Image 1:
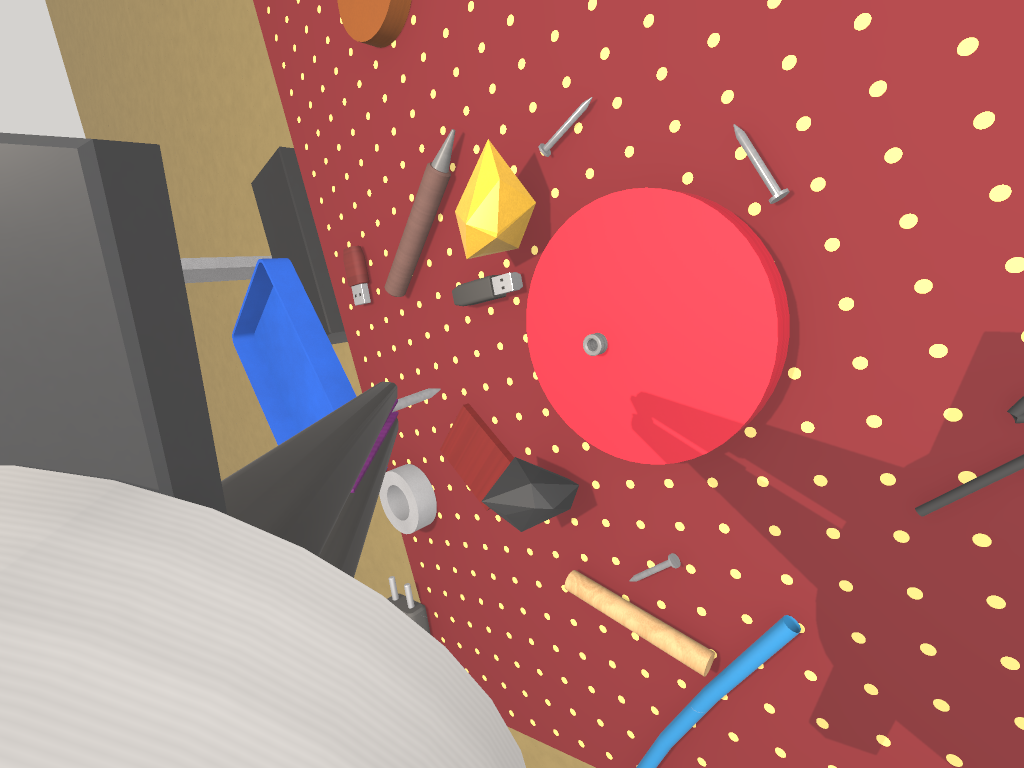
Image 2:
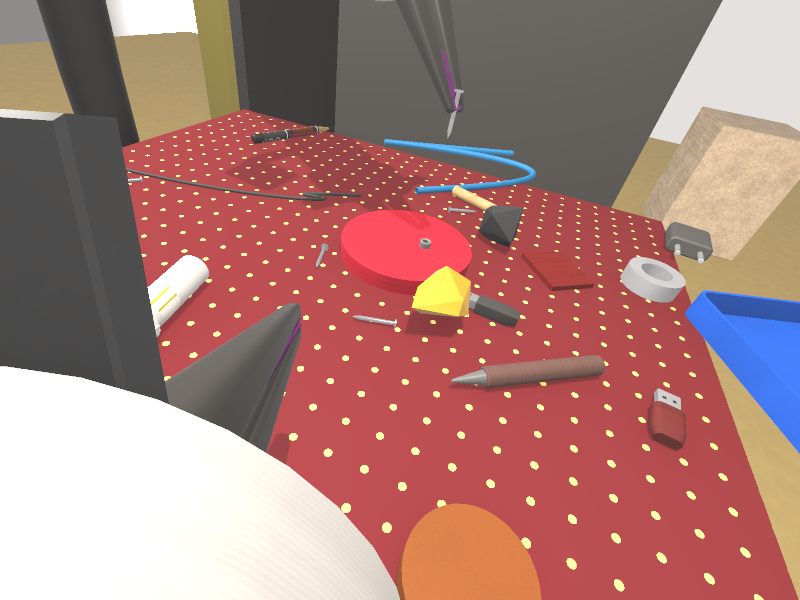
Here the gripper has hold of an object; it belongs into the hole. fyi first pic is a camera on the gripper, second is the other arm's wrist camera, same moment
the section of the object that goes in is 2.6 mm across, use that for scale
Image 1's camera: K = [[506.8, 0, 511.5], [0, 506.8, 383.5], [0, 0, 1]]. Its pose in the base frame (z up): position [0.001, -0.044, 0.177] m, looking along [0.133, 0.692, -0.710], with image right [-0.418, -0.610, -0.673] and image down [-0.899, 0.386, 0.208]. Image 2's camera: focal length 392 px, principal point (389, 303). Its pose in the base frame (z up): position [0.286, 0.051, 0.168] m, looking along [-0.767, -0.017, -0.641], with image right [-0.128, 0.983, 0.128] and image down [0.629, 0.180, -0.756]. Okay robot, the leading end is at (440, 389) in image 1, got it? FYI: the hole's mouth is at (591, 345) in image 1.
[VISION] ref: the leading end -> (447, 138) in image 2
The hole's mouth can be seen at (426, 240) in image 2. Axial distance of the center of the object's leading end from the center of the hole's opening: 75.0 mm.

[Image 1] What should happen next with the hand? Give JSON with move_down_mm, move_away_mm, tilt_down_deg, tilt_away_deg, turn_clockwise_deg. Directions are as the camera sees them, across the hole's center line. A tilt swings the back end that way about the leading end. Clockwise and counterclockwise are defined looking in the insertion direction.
{"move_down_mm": -0.6, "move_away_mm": 0.6, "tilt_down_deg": -4, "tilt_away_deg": -1, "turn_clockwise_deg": 0}
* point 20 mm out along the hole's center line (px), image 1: (559, 354)
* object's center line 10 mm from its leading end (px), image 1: (410, 400)
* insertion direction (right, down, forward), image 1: [0.67, -0.21, 0.71]
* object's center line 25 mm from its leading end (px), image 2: (458, 94)
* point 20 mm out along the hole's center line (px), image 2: (431, 217)
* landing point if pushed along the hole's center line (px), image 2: (425, 240)
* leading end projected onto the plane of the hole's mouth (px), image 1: (593, 346)
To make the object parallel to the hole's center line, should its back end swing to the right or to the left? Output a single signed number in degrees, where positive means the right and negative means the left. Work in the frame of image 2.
-1
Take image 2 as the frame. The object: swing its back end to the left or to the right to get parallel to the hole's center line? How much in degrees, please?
left, 1°
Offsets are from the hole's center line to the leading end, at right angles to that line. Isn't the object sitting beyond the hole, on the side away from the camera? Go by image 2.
Yes
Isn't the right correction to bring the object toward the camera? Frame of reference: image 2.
Yes
